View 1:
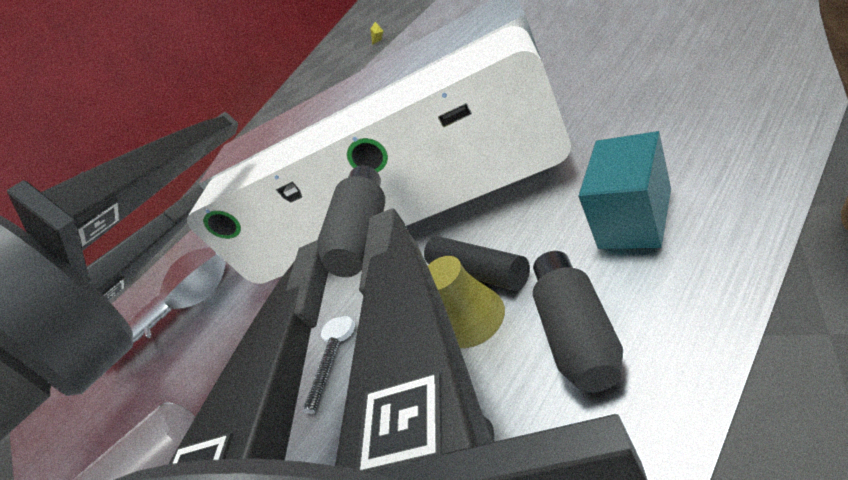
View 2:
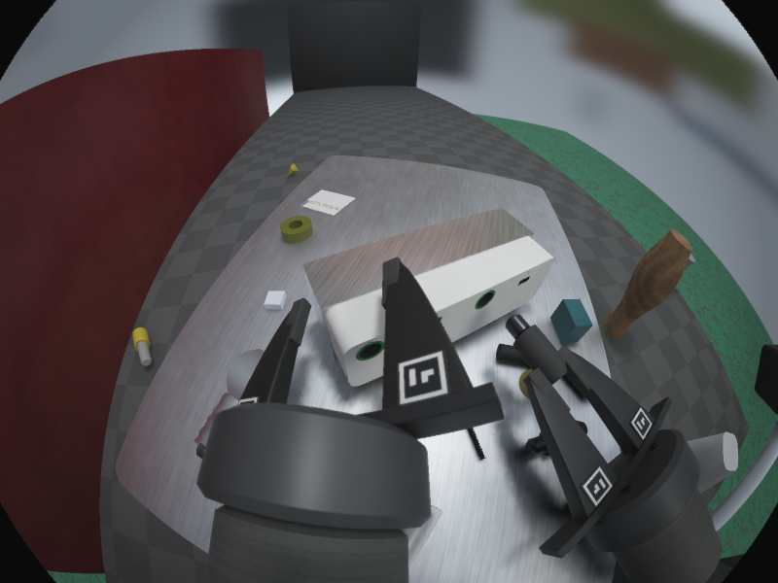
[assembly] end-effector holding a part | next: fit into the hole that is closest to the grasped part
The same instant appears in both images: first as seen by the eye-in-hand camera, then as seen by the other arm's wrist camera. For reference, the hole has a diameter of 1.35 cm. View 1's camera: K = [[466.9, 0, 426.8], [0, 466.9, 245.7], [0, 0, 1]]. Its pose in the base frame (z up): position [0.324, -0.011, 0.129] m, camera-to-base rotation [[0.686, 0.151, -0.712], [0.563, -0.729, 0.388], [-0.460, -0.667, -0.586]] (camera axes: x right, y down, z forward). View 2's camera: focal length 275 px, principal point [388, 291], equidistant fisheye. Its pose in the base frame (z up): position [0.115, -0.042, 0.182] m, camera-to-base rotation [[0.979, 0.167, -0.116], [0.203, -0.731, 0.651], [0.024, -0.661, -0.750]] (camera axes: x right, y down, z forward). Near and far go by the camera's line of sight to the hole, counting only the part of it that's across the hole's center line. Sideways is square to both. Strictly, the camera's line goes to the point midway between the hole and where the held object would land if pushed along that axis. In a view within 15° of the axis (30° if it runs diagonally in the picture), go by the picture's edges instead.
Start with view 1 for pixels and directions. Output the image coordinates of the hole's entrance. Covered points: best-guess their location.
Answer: [367, 156]
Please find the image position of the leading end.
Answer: [365, 177]
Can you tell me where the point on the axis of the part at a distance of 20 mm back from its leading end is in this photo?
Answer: [357, 208]
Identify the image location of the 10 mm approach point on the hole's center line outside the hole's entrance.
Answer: [364, 169]
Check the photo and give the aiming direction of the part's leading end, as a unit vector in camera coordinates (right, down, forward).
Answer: [0.05, -0.66, 0.75]
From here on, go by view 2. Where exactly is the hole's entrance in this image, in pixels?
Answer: [485, 299]
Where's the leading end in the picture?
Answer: [511, 319]
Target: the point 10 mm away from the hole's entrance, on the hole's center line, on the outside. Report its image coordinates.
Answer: [494, 310]
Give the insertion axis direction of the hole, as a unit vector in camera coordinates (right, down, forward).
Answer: [-0.46, -0.67, 0.58]
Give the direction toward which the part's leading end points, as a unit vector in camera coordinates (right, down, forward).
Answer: [-0.43, -0.67, 0.61]
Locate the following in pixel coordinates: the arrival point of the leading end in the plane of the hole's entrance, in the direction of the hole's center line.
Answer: [490, 295]
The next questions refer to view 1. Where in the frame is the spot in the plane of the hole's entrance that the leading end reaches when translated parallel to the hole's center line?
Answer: [371, 148]
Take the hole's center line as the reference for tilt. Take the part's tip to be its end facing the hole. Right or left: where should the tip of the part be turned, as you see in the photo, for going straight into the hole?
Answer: left
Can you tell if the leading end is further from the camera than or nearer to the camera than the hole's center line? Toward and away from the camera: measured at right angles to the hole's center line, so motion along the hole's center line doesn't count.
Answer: Nearer
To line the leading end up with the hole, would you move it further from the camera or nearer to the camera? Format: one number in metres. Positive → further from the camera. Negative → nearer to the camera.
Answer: 0.0042
